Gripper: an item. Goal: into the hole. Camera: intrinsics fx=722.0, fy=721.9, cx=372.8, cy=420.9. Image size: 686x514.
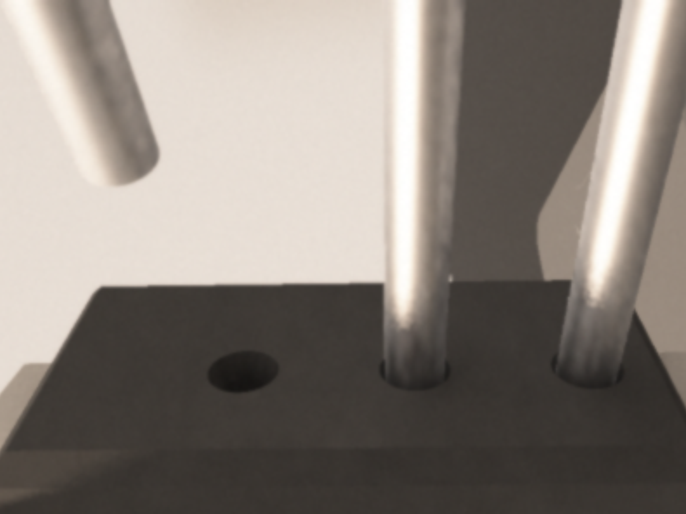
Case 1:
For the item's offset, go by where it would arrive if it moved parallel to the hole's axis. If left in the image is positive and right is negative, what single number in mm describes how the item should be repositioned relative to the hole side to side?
-6.3 mm
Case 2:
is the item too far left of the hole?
yes
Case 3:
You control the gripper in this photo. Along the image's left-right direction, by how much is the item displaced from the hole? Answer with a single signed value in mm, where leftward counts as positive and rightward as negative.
+6.3 mm
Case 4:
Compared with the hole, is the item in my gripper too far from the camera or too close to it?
It's too close to the camera.
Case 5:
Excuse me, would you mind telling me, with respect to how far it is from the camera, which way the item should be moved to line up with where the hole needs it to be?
Farther from the camera
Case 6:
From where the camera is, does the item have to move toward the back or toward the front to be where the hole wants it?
back
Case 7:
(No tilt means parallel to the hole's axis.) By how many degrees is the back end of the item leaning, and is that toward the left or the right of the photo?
5.9°, toward the left.
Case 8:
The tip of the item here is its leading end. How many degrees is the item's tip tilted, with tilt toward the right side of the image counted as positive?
5.9°
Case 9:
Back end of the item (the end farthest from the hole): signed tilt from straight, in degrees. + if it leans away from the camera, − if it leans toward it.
-18.5°
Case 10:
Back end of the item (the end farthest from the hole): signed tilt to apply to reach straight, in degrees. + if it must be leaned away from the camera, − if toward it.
18.5°
